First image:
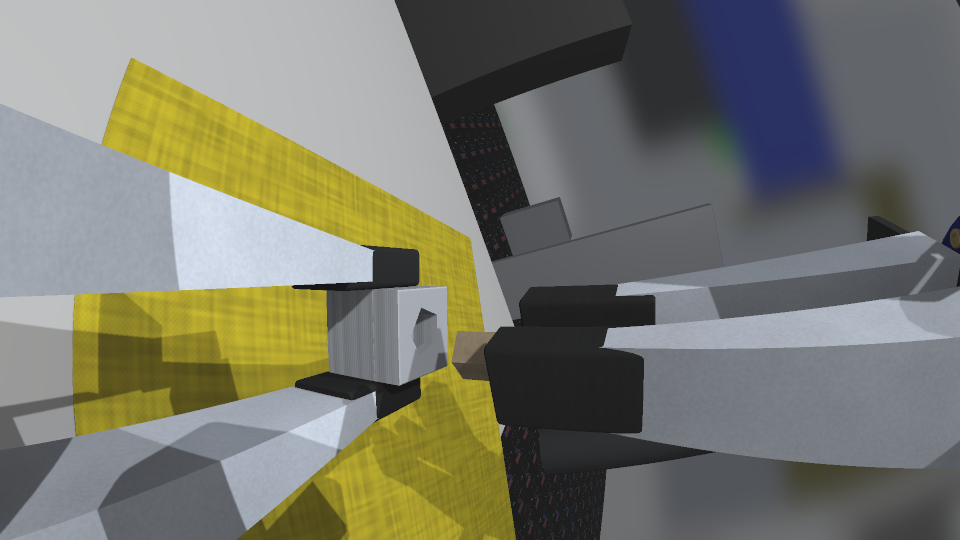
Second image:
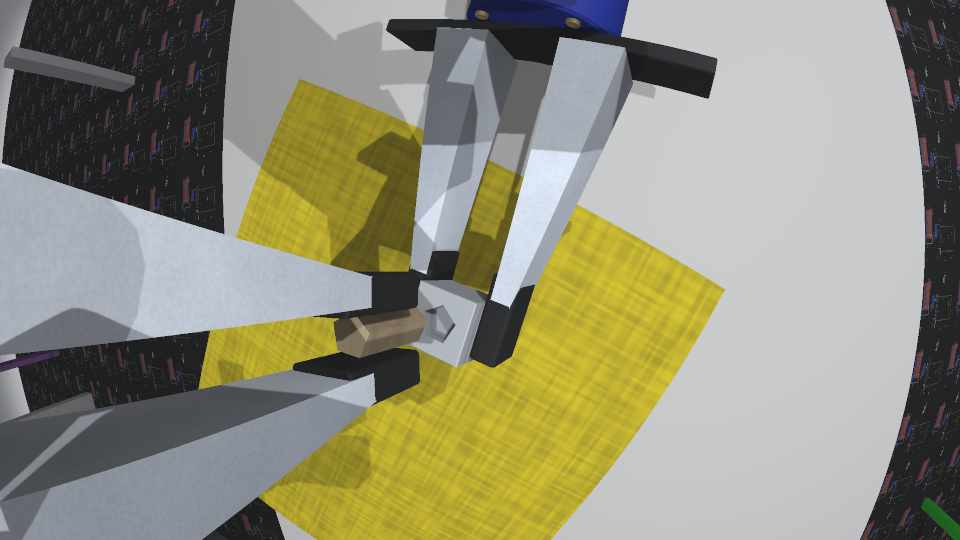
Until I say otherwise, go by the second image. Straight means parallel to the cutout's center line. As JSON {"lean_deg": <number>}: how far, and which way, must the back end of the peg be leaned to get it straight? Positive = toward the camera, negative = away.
{"lean_deg": -2.0}

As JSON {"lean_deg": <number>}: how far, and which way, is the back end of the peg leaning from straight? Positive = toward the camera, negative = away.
{"lean_deg": 2.0}

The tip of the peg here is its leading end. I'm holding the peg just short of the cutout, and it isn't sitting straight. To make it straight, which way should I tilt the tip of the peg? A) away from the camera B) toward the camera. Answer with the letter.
B

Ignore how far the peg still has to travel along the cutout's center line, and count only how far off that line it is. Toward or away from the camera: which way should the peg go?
Toward the camera

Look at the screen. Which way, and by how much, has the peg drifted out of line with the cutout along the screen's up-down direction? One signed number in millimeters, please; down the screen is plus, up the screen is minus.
-2.2 mm

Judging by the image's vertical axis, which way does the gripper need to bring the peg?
Down

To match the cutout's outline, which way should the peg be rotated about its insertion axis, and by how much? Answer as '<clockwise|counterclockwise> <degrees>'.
clockwise 9.6
